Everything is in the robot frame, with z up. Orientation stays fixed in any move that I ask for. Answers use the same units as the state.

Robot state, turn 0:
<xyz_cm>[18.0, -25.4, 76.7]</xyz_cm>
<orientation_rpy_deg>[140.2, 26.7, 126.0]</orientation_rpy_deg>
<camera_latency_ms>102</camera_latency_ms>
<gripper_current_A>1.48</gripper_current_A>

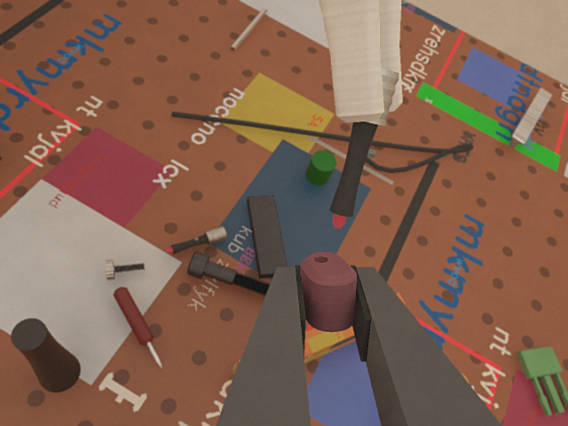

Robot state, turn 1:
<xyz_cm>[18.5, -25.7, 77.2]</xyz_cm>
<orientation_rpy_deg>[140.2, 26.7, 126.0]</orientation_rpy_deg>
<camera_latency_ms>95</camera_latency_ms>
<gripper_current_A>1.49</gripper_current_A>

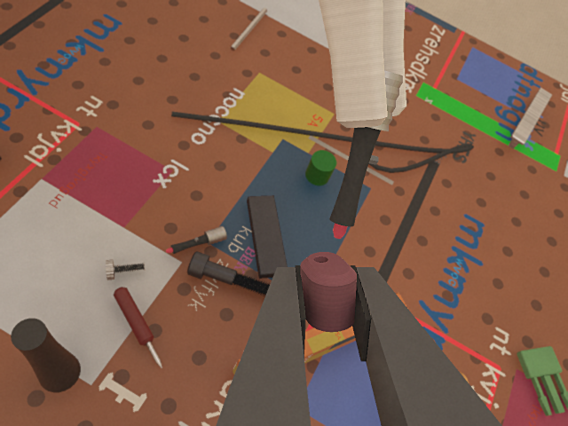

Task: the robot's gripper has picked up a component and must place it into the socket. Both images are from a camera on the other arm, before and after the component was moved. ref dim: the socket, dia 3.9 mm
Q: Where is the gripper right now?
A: [18.5, -25.7, 77.2]
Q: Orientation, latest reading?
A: [140.2, 26.7, 126.0]
